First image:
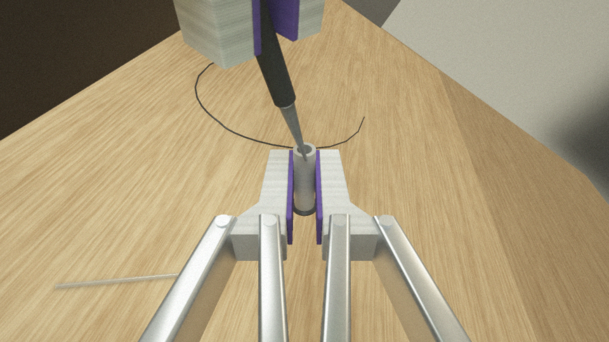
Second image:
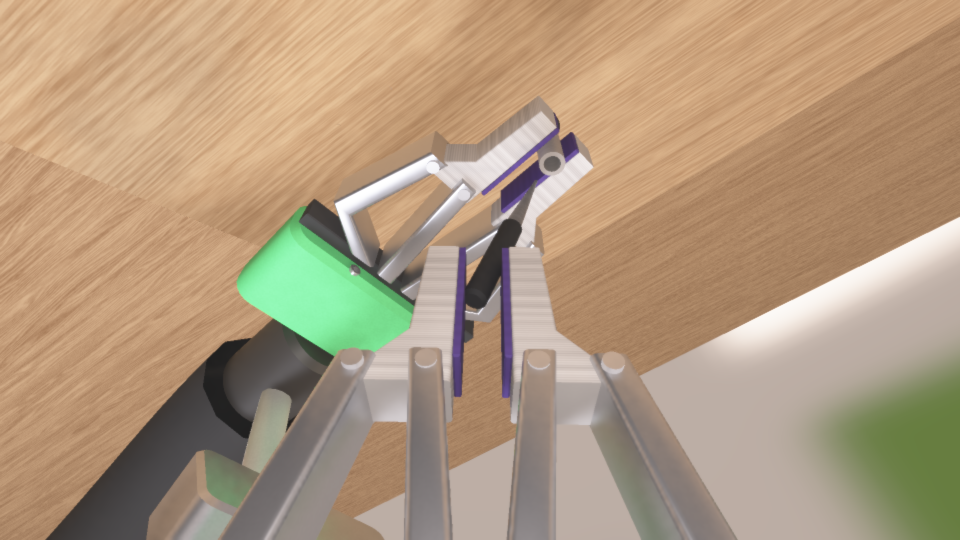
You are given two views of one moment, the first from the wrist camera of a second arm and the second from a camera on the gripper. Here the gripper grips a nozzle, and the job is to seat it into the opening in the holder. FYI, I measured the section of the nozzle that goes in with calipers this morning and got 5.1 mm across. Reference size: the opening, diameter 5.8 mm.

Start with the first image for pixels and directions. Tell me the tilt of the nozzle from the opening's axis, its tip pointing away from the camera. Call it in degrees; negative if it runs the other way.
+13

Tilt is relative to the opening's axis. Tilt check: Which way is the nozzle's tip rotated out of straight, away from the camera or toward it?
The tip is rotated 13° away from the camera.

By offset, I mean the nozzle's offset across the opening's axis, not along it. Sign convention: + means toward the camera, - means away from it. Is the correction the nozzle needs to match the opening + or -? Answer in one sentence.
The correction is -.

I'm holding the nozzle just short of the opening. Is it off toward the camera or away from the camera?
It's off toward the camera.

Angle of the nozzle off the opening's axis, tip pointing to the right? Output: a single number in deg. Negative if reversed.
+12

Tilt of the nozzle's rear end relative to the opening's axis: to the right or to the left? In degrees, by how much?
Left, 12 degrees

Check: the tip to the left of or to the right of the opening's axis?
Right
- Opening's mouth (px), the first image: (304, 149)
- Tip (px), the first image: (306, 160)
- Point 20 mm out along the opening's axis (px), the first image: (304, 103)
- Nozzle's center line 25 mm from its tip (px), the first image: (289, 112)
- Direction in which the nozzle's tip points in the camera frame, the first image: [0.21, 0.55, 0.81]
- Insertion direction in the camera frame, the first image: [0.00, 0.73, 0.68]
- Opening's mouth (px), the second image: (552, 163)
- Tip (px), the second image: (536, 181)
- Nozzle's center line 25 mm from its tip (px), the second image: (516, 218)
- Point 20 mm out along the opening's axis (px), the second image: (558, 193)
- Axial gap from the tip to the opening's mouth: 1 mm
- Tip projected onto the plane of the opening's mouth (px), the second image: (535, 179)
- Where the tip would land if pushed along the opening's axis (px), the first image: (306, 162)
